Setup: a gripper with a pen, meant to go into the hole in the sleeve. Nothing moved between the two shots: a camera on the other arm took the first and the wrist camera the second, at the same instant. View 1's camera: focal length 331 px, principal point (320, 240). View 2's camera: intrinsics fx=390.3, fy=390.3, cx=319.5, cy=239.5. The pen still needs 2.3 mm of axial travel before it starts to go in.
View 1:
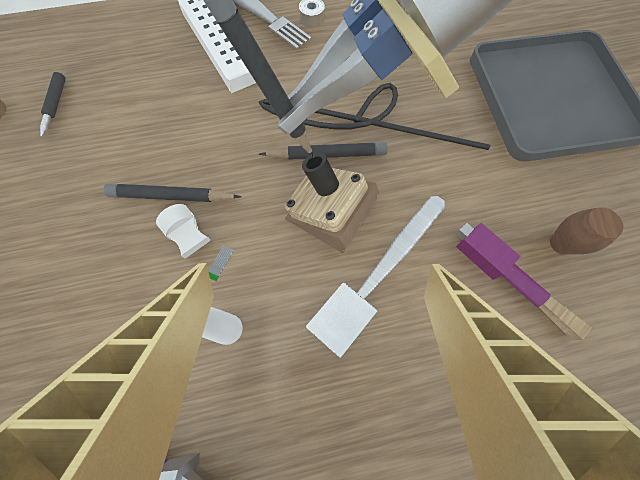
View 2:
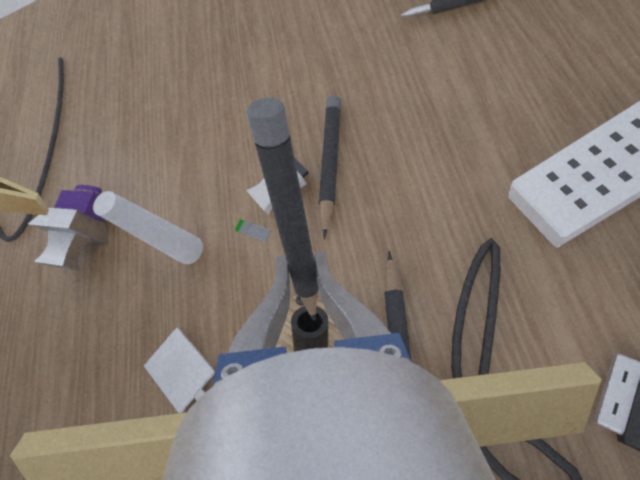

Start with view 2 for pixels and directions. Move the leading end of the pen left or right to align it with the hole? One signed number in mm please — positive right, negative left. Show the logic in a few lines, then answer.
Leading end at (314, 319), hole at (309, 320)
Gap along the axis ≈ 2.3 mm
Pushed straight in, it lands at (314, 322)
Its miss has a component of 4.5 px right
Scale that way ≈ 2.21 px/mm
Offset = 4.5 / 2.21 = 2.0 mm
Answer: -2.0
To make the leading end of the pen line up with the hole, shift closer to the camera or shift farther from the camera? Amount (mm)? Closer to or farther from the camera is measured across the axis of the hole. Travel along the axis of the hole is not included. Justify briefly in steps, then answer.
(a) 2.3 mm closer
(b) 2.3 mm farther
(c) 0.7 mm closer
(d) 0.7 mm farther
View 2: leading end at (314, 319), hole at (309, 320)
View 1: leading end at (313, 157), hole at (313, 162)
Let g be the gap along the axis, d the offset away from view 2's camera, and s the offset to the right in view 2
s ≈ 2.1 mm
In view 2 it looks 0.6 mm out along the axis: 0.54 g + 0.84 d - 0.01 s = 0.6
In view 1 it looks 2.9 mm out along the axis: 0.8 g + 0.16 d + 0.58 s = 2.9
Solving: g = 2.2 mm, d = -0.7 mm
Answer: d
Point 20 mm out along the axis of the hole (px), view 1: (300, 138)
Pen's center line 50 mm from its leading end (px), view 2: (296, 242)
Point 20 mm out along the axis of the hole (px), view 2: (308, 294)
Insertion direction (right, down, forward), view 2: [0.01, 0.70, 0.71]
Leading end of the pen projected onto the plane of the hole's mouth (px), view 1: (314, 159)
